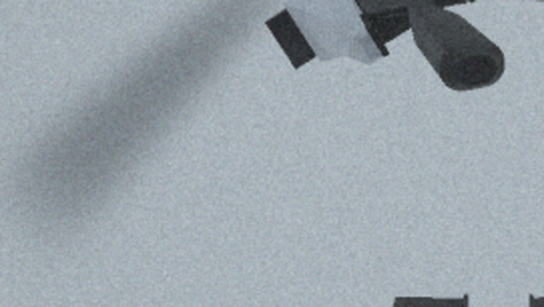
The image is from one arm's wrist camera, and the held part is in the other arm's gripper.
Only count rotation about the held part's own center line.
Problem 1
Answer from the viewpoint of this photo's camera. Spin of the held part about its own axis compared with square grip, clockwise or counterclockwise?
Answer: clockwise

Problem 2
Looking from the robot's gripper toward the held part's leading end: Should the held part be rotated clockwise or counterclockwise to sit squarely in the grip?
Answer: clockwise

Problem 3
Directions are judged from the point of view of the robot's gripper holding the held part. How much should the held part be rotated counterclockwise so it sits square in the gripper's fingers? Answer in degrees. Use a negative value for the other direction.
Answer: -21.9
